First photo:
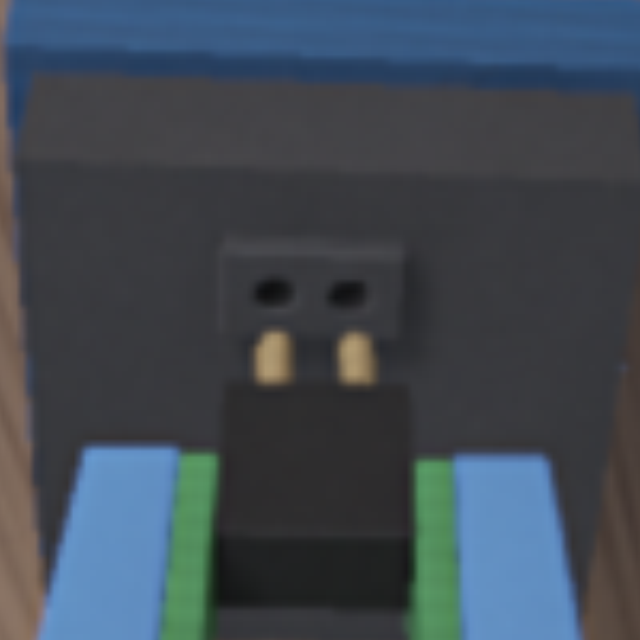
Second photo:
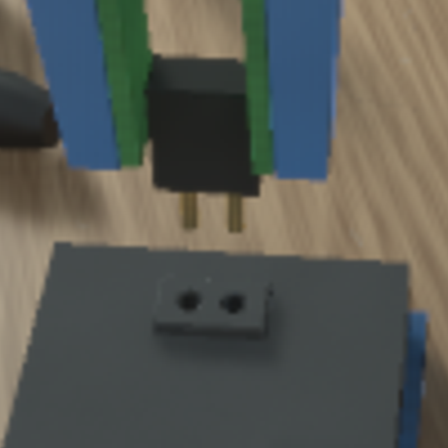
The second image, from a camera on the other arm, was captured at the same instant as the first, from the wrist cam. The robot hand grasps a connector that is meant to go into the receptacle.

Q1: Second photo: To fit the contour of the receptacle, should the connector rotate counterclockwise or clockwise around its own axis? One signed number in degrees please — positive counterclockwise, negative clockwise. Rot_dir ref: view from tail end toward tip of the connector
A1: -0.5

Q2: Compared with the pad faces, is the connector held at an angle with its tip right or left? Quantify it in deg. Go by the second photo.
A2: 0.8 degrees left

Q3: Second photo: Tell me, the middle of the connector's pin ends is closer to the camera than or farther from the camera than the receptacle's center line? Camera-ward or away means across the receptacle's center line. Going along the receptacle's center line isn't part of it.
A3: farther

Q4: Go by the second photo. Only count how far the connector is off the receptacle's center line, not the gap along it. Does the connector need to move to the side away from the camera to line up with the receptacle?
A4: No
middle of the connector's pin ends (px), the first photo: [316, 345]
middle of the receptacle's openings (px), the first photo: [312, 297]
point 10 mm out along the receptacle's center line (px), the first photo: [309, 395]
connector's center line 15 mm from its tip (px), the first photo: [315, 504]
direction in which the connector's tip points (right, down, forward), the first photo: [-0.01, -0.57, 0.82]
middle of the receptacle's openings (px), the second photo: [211, 301]
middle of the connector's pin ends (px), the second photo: [213, 226]
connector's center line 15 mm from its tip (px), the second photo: [206, 118]
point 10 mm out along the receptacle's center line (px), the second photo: [205, 238]
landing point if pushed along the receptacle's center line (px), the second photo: [218, 281]
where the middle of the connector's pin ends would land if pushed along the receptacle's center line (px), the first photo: [319, 261]
